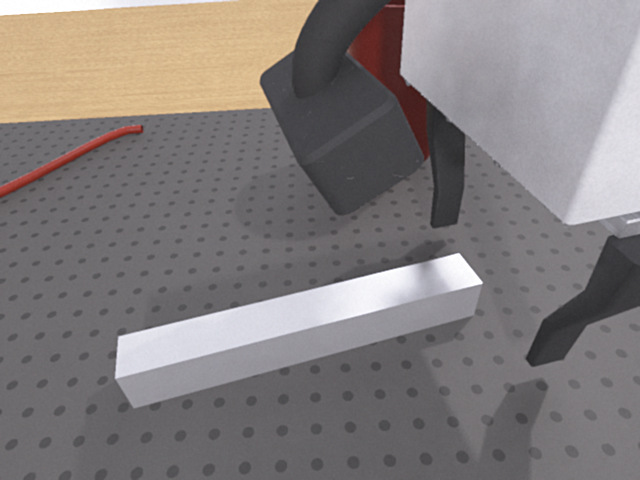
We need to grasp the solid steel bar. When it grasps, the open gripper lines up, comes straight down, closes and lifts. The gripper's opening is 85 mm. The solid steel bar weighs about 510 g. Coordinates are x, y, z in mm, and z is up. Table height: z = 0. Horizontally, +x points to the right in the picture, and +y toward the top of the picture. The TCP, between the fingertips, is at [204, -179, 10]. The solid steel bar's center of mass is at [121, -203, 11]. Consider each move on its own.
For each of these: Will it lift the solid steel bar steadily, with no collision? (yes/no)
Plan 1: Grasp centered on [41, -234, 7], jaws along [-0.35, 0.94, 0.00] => no
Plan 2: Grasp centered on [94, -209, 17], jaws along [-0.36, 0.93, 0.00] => yes
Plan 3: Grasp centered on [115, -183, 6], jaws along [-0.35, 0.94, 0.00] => yes
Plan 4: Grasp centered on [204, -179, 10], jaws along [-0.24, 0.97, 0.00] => no
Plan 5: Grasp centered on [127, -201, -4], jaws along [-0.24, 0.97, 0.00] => no
